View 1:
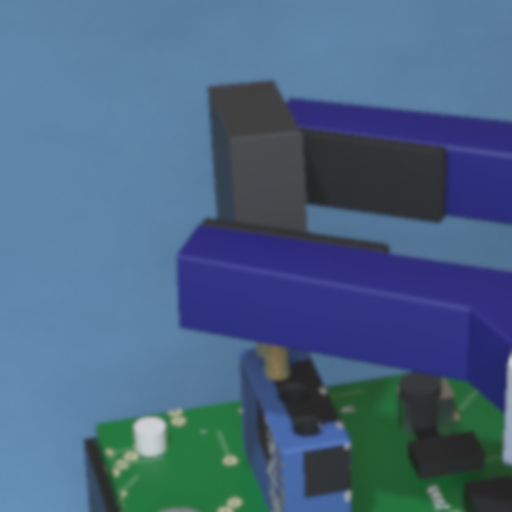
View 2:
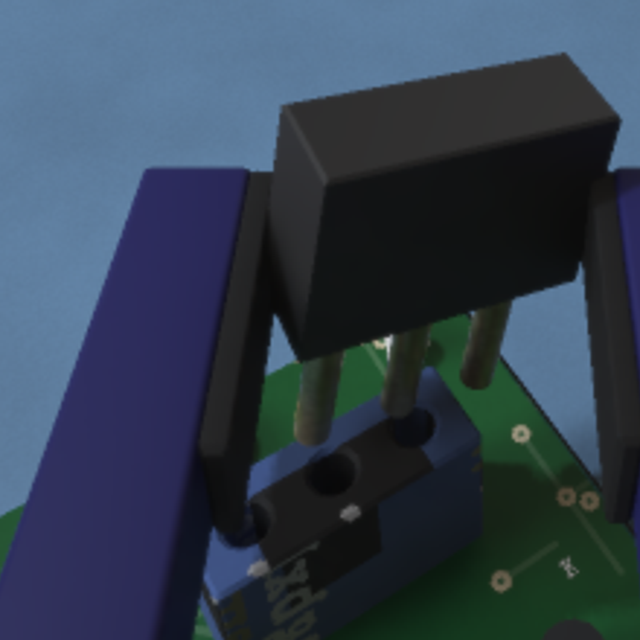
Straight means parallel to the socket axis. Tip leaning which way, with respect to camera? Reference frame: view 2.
Toward the camera.

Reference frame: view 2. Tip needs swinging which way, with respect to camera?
Away from the camera.

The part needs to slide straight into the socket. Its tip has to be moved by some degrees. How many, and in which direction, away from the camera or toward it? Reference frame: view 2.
3 degrees, away from the camera.

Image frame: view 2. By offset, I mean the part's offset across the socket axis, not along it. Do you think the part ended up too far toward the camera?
No

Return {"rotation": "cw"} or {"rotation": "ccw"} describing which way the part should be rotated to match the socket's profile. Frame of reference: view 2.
{"rotation": "ccw"}

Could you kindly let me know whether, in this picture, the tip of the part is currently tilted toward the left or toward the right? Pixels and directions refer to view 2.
The tip is tilted toward the left.

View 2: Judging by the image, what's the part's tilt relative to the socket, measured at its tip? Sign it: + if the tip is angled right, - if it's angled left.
-11°

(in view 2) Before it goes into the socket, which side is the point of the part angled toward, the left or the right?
It's angled toward the left.

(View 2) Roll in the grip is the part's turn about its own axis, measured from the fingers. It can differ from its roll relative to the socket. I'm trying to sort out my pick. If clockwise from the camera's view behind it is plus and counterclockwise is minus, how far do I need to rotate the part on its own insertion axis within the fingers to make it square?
27°

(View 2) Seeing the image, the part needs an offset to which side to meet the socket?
The left
